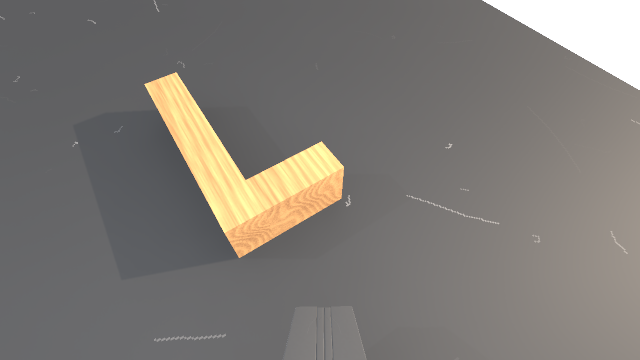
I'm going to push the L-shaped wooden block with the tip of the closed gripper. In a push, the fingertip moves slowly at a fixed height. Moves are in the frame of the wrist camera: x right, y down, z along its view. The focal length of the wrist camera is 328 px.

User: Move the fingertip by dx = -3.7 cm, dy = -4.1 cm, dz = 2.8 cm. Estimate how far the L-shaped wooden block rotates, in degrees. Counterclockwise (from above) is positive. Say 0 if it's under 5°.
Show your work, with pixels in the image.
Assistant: The push goes from (324, 338) to (218, 184).
In the image, it goes mostly up.
The center of mass is at (228, 164). Projected to the push's height, it's at (224, 156).
The push's line passes left of the center of mass.
Pushing up, left of the center of mass, turns it clockwise.
Answer: -15

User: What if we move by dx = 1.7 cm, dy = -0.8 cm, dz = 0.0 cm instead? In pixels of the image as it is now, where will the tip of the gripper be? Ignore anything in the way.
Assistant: (386, 308)
